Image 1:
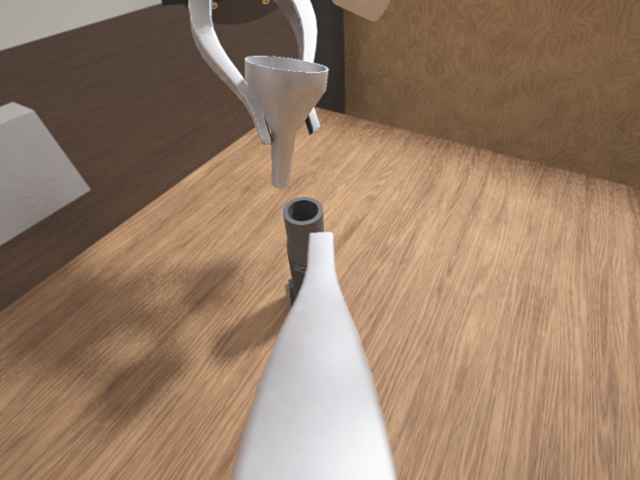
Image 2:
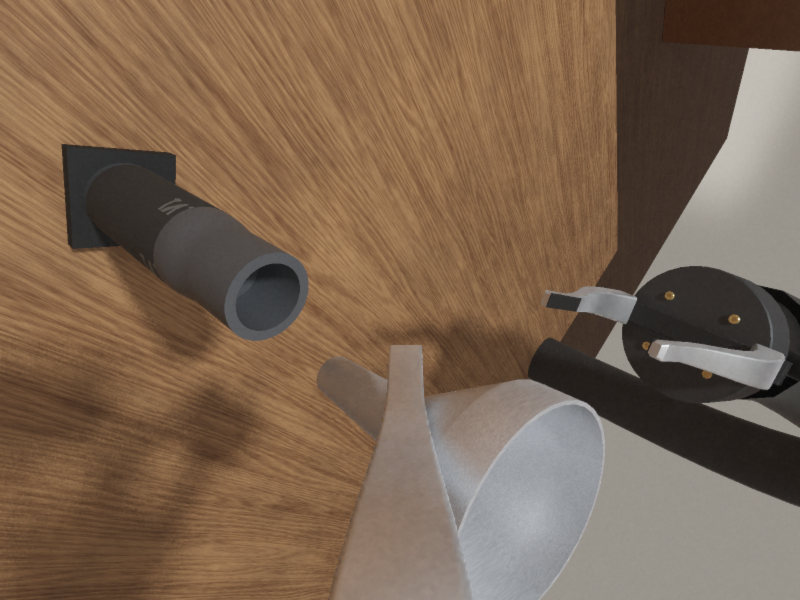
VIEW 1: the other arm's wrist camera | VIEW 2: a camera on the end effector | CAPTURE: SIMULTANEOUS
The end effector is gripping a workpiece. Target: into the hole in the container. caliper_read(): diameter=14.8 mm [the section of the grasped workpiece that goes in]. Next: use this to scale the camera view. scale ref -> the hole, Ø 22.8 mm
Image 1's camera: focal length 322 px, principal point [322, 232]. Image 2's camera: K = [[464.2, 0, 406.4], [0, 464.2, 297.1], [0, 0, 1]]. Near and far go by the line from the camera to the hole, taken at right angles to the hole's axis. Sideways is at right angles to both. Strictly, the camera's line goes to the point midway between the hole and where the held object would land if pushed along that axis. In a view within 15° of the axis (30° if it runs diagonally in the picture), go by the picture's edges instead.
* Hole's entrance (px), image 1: [302, 210]
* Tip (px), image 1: [280, 184]
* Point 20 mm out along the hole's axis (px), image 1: [300, 189]
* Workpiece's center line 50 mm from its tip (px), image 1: [285, 105]
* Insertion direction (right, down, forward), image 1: [0.03, 0.68, 0.73]
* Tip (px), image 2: [334, 375]
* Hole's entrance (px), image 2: [269, 297]
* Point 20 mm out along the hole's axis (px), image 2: [308, 324]
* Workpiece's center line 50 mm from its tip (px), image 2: [454, 459]
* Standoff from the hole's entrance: 29.7 mm
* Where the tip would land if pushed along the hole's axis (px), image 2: [276, 332]
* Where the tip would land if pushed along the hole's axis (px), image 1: [285, 216]
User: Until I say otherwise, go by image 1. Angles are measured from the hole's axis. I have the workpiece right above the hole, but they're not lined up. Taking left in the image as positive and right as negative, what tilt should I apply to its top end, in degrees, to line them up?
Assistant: 11°
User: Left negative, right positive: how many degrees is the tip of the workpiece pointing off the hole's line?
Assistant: -11°
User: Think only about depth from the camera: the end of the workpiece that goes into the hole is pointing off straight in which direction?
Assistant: Toward the camera
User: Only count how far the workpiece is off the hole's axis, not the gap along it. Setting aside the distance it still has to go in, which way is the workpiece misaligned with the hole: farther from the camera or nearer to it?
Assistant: Nearer
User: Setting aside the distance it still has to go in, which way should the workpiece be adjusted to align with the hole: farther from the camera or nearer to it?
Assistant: Farther
